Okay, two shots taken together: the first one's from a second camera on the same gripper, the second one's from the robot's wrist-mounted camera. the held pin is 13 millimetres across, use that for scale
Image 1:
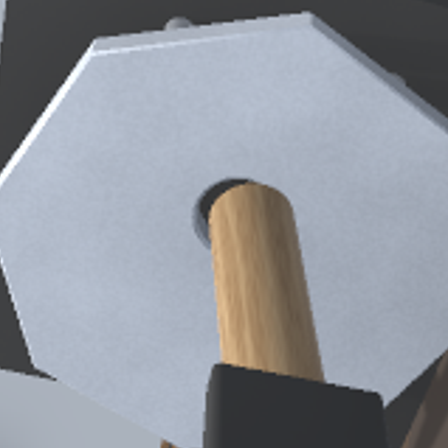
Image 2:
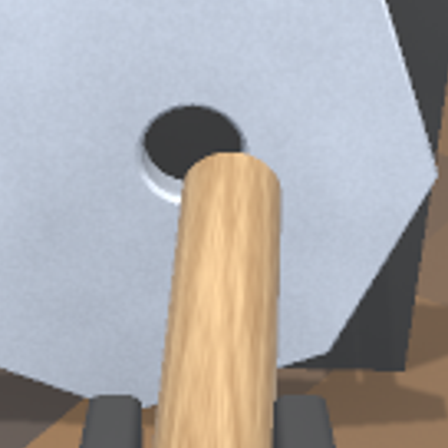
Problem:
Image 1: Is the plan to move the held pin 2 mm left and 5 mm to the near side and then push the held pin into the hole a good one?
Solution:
No. That move goes the wrong way. Swing the held pin's rear end 5.5° left and 4.2° to the near side, pivoting on its tip. Shift the held pin 2 mm left and 5 mm to the far side. Then push it straight in.
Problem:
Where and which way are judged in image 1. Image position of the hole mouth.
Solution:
(239, 219)
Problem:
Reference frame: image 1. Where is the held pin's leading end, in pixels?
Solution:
(251, 214)
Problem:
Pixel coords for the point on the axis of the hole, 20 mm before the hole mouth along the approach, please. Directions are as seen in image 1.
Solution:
(236, 287)
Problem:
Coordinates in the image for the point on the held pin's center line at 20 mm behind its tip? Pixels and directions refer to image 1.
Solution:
(262, 294)
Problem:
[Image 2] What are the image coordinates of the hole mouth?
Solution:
(192, 156)
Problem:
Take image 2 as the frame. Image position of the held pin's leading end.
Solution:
(232, 187)
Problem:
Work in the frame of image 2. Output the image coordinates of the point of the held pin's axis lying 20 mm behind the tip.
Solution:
(225, 286)
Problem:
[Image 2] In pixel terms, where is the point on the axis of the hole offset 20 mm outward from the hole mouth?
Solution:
(191, 234)
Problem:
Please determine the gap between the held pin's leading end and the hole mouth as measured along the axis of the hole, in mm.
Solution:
7
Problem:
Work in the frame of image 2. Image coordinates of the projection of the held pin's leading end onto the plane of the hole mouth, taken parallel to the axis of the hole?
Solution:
(231, 161)
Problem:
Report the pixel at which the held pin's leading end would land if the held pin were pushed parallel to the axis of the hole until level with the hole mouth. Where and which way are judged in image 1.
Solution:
(251, 192)
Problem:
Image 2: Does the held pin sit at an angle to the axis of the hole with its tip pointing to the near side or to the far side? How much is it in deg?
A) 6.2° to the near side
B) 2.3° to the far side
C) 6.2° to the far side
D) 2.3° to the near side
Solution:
A
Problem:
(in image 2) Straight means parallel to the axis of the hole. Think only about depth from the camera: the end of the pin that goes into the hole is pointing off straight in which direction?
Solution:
Toward the camera
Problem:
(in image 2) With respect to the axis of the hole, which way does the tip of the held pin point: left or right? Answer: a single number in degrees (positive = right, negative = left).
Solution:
3.1
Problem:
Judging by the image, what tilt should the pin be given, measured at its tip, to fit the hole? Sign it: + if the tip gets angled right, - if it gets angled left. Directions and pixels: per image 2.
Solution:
-3.1°
